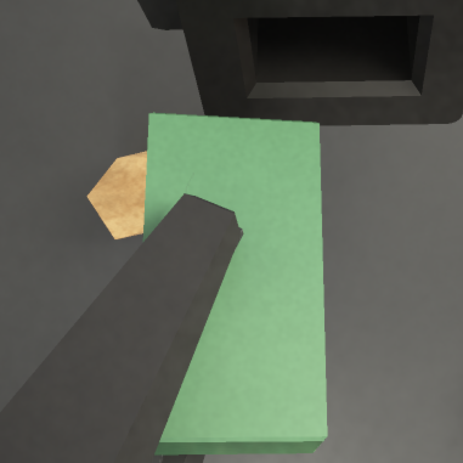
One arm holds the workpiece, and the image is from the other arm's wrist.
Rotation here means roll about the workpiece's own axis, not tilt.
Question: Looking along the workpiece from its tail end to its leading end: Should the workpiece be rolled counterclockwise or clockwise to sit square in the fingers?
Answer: Counterclockwise
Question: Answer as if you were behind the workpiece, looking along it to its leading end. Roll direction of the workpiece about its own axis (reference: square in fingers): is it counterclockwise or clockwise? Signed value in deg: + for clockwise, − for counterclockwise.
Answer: 8
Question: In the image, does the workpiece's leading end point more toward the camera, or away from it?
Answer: Away
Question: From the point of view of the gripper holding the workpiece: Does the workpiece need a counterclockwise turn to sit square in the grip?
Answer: Yes
